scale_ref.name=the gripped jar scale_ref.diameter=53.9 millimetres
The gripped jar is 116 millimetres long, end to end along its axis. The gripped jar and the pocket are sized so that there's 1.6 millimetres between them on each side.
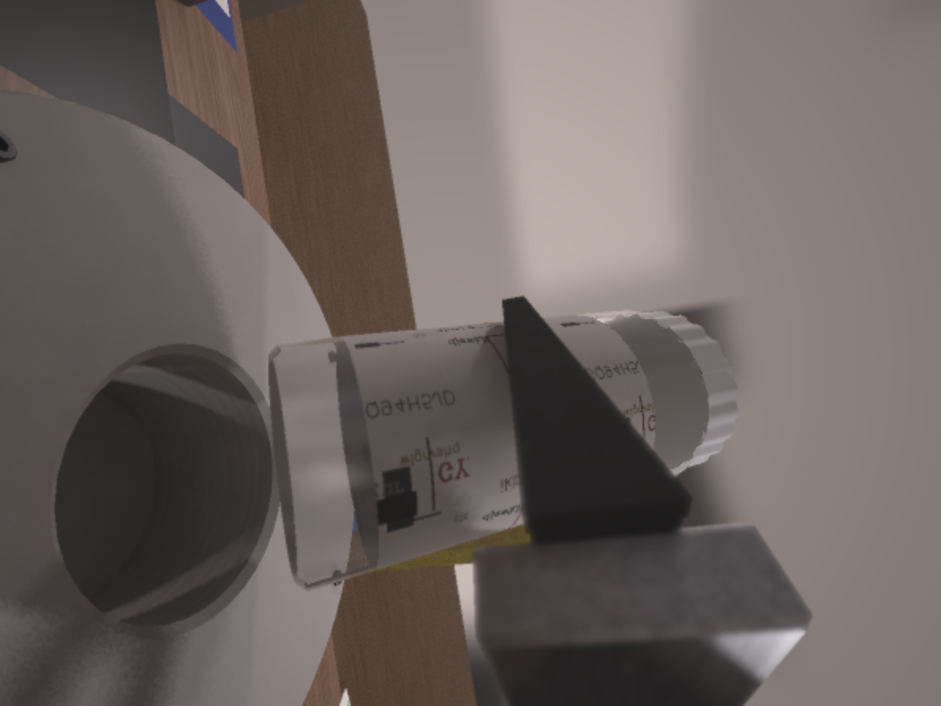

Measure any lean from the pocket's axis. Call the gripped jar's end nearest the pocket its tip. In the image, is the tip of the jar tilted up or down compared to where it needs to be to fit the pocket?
down

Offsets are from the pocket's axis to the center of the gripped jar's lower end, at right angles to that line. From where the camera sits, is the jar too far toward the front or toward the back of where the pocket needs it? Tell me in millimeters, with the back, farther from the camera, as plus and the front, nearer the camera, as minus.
+1.8 mm

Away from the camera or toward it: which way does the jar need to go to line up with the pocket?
toward

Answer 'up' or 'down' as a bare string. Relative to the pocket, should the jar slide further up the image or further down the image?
down

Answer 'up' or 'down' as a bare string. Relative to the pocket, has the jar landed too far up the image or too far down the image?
up

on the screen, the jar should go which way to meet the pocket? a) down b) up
a

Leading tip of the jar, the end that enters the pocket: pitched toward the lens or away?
Toward the lens
